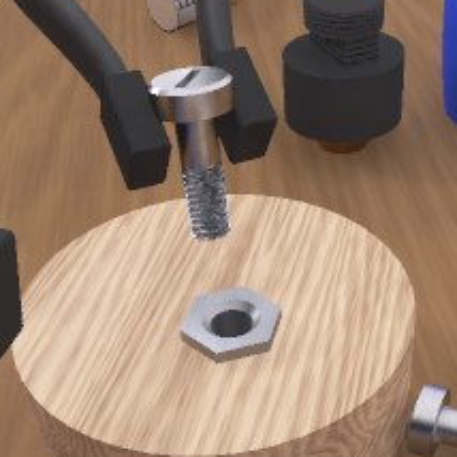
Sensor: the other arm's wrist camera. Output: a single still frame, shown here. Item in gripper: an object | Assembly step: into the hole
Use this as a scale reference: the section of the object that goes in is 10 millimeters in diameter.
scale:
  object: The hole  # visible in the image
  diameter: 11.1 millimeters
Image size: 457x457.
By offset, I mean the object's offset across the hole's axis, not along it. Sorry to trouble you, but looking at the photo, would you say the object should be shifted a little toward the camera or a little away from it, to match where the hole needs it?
toward
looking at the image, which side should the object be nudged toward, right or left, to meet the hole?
right
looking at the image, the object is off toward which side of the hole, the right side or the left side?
the left side
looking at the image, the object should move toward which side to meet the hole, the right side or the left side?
the right side
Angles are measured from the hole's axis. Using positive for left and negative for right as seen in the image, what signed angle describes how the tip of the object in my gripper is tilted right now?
-2°
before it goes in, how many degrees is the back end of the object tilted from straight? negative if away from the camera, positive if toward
-9°
